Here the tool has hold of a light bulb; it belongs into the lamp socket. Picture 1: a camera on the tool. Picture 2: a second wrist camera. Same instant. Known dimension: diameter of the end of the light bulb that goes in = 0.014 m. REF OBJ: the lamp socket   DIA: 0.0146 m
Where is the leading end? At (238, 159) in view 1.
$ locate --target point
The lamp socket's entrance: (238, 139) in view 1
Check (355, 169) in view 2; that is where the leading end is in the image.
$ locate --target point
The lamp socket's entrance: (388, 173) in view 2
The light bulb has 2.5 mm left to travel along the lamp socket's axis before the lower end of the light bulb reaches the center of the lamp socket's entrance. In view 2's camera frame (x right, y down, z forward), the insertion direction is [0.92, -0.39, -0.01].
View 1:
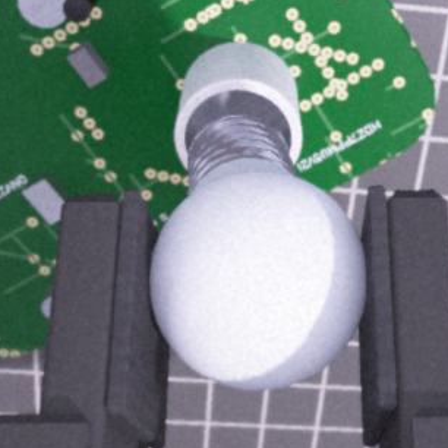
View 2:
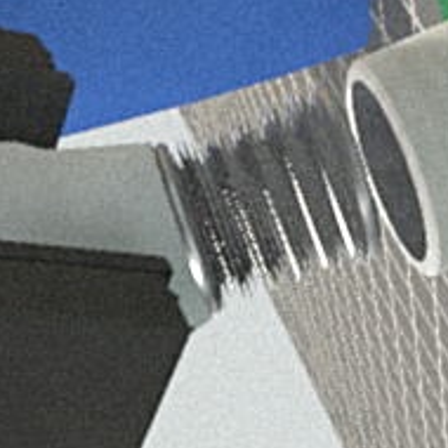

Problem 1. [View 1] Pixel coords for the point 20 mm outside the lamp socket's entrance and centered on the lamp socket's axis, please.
(236, 214)
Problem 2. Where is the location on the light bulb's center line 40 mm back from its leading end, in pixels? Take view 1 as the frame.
(270, 345)
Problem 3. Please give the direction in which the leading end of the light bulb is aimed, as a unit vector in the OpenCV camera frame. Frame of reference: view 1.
[-0.15, -0.47, 0.87]
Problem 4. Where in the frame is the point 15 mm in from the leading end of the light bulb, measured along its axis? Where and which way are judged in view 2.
(169, 236)
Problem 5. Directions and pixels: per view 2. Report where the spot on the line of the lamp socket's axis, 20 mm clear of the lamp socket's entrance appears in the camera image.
(150, 275)
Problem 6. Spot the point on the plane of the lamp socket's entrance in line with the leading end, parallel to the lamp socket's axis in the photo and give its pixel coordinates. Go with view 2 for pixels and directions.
(385, 156)
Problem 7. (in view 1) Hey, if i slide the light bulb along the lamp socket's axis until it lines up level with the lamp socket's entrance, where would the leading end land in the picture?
(238, 151)
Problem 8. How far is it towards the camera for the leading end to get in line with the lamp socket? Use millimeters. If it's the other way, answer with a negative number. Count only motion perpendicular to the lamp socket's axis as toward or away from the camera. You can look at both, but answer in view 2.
-1
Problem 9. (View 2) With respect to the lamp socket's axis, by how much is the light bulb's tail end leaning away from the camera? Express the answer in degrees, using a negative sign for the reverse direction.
4
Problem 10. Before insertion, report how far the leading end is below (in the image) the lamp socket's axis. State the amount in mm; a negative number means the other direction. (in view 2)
-1
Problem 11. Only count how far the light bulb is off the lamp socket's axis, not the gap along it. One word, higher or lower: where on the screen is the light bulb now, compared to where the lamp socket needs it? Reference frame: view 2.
higher
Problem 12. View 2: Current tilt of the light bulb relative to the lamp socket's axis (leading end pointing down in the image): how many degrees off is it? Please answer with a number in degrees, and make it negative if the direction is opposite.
3
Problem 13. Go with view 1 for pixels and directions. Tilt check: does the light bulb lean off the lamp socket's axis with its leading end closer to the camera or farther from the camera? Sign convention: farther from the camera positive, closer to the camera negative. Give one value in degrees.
1
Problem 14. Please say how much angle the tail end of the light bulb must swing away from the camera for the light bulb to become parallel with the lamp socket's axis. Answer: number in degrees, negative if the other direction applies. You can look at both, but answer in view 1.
1
